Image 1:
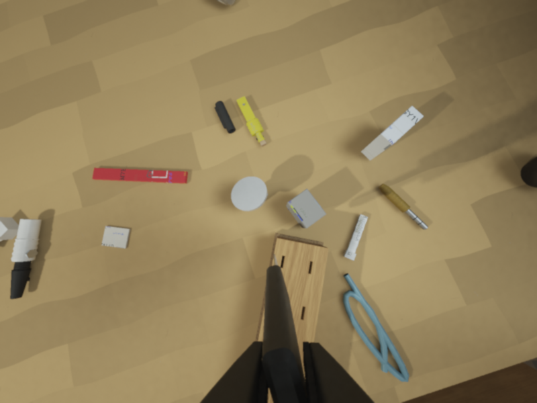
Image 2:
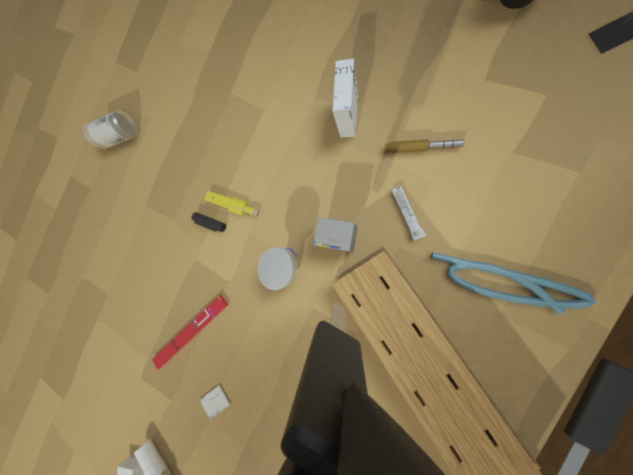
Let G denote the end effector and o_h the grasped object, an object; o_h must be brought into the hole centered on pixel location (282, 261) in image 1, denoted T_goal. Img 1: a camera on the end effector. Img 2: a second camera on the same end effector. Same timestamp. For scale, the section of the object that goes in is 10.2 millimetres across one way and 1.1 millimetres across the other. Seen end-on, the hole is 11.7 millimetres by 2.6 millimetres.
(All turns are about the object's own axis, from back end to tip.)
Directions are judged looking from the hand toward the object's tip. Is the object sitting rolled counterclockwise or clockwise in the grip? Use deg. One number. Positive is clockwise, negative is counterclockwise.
-14
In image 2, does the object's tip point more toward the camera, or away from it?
Away
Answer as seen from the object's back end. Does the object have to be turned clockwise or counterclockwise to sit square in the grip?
Clockwise
